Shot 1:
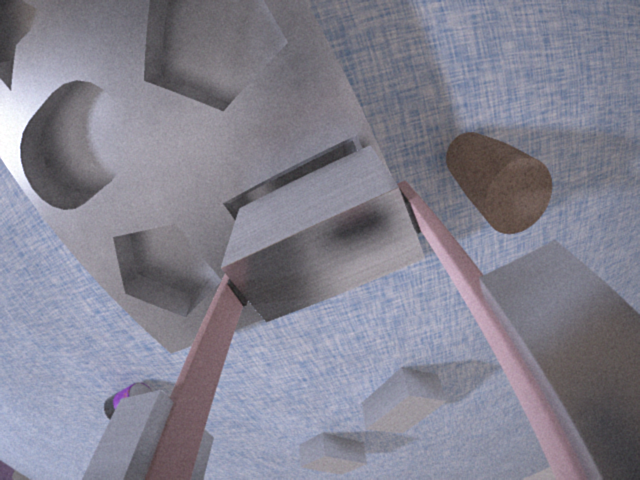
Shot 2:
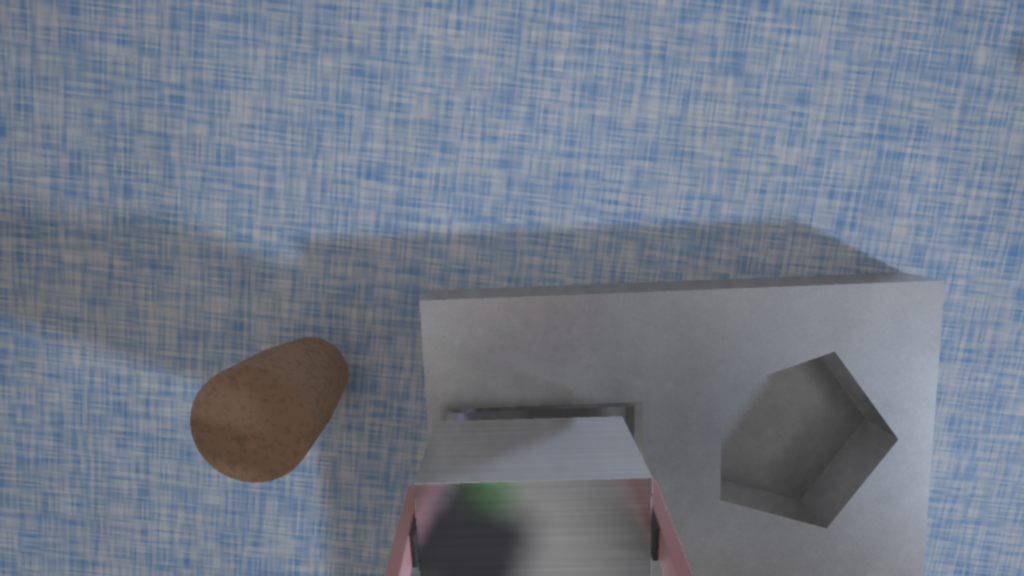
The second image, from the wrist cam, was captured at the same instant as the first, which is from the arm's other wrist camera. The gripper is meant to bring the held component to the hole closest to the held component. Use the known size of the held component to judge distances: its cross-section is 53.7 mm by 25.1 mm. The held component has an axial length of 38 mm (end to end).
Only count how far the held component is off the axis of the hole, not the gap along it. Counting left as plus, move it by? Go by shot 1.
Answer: 4.9 mm
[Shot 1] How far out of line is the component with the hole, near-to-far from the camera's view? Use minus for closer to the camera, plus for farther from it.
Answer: -1.1 mm
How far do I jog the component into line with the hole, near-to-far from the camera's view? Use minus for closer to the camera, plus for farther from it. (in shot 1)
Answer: +1.1 mm
